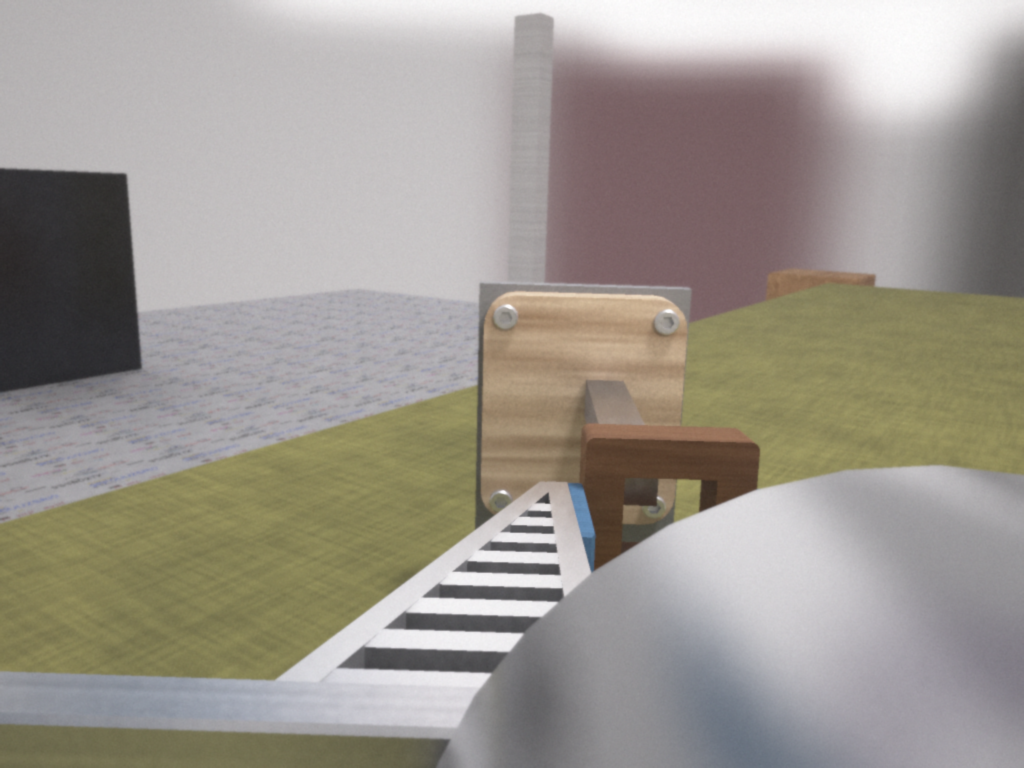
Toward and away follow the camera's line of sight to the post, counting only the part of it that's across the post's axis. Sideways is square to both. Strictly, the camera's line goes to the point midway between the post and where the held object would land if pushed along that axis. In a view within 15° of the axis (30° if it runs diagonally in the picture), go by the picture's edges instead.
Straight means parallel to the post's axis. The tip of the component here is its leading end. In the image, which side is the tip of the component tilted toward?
Left

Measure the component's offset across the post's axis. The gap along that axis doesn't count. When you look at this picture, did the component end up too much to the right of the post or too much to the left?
right

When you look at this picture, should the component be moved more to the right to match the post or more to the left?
left

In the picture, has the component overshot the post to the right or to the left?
It has overshot to the right.

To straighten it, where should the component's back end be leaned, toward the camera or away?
It should be leaned away from the camera.

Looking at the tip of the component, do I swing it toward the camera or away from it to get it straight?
Toward

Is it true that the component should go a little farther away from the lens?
No

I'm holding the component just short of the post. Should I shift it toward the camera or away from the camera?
I should shift it toward the camera.

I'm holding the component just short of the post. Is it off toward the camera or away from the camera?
It's off away from the camera.
